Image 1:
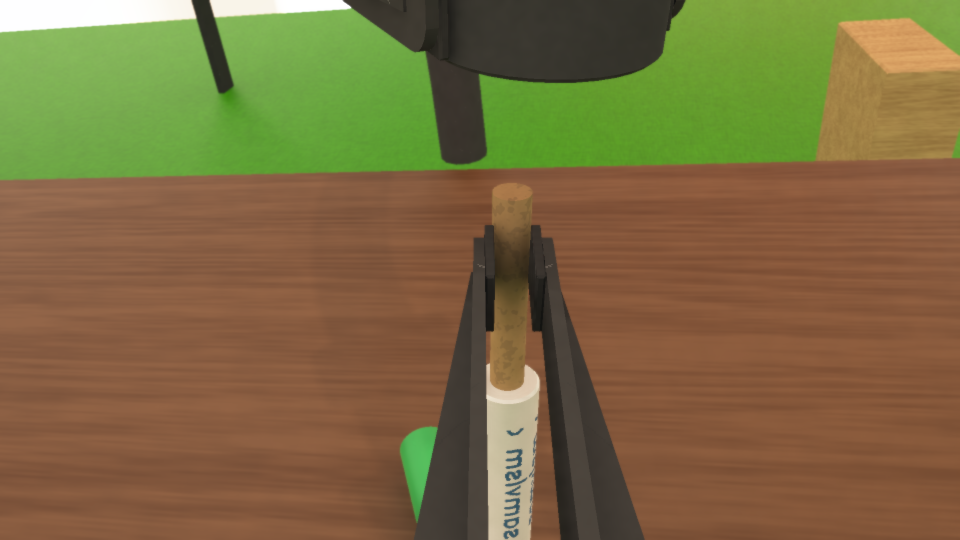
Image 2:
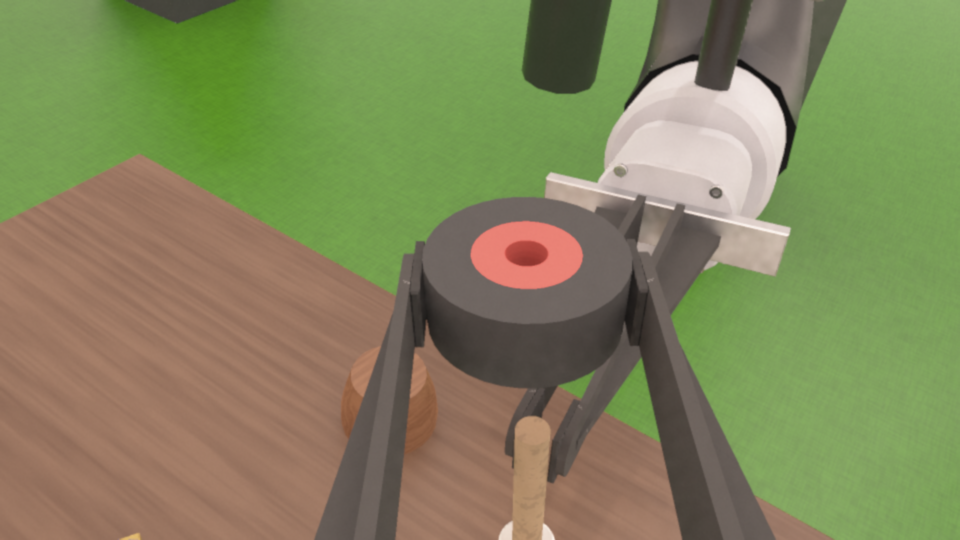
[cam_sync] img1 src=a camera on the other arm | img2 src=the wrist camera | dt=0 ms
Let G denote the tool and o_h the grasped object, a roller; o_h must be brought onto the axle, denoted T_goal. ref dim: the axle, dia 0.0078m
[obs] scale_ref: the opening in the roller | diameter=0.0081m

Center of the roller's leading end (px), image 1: (544, 44)
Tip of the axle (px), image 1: (512, 191)
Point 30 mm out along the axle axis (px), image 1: (517, 31)
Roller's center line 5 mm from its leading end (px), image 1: (546, 13)
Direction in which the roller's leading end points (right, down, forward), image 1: [-0.01, 0.83, 0.56]
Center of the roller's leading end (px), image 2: (524, 318)
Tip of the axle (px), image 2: (532, 430)
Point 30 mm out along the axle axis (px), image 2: (537, 333)
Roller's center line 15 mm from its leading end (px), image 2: (526, 259)
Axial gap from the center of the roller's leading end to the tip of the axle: 28.8 mm
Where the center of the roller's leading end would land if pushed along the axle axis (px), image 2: (521, 411)
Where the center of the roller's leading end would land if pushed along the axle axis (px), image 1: (536, 200)
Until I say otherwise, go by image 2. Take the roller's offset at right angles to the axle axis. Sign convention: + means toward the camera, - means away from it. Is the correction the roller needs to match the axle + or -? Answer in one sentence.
The correction is +.
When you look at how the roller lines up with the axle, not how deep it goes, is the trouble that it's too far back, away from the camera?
Yes
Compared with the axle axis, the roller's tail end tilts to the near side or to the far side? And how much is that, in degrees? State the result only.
Far side, 2 deg
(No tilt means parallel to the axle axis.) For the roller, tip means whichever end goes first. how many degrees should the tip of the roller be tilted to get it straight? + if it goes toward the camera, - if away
-2°
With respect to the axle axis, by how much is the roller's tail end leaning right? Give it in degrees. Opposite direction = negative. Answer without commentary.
0
